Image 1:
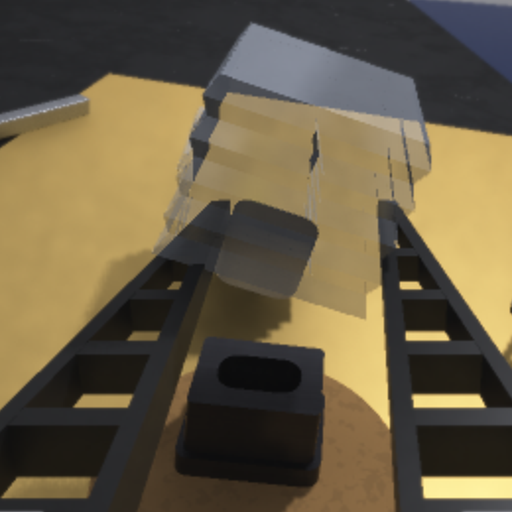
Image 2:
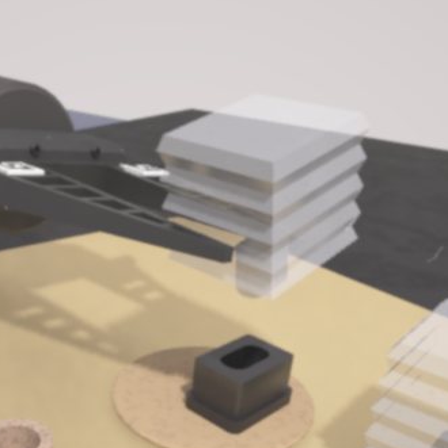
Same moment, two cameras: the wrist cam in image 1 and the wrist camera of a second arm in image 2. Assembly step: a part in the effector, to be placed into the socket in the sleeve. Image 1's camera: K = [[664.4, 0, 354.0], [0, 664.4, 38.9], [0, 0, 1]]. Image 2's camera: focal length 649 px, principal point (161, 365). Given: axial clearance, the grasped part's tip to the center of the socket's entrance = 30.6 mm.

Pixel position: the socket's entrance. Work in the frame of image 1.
(259, 373)

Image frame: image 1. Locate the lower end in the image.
(255, 277)

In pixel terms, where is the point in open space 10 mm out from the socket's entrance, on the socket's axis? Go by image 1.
(263, 343)

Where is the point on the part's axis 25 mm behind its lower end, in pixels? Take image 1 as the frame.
(284, 198)

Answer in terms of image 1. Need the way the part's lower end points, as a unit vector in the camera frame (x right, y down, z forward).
[-0.34, 0.90, 0.25]

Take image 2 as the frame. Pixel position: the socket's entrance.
(245, 356)

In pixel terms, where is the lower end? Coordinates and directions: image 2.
(262, 283)

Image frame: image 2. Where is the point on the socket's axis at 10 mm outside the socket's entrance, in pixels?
(248, 334)

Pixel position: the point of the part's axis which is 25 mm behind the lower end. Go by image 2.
(262, 223)

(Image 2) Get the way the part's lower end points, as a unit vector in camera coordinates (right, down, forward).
[0.09, 0.78, 0.62]

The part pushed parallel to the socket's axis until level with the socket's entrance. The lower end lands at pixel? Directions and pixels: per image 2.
(251, 353)

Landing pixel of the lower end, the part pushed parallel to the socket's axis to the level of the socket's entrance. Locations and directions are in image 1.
(245, 372)

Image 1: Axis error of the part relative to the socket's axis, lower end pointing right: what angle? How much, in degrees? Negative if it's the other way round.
-13

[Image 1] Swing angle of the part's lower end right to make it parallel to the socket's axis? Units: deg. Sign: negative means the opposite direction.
13

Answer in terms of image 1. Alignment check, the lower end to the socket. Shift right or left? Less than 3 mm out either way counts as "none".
Right

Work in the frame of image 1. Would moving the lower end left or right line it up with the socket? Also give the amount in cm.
0.40 cm right

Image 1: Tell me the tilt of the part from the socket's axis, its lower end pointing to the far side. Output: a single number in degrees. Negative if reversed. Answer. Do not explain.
1
